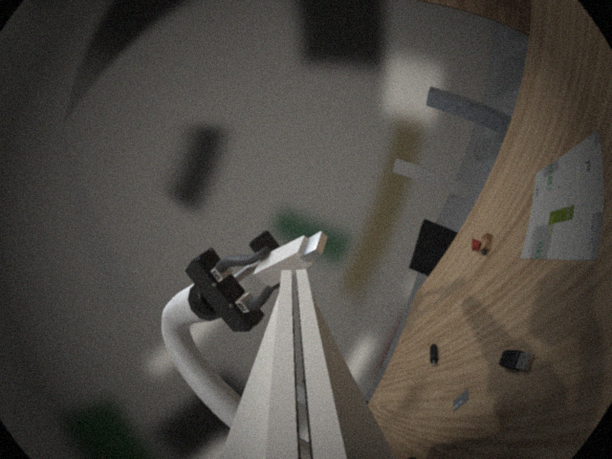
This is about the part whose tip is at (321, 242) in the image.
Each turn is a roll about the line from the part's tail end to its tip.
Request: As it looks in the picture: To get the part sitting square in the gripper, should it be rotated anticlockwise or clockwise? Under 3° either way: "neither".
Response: clockwise
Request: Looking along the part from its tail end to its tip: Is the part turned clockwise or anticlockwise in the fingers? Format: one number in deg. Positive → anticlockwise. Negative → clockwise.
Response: -18.7
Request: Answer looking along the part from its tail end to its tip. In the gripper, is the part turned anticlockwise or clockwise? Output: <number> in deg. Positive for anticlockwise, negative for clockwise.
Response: -18.7
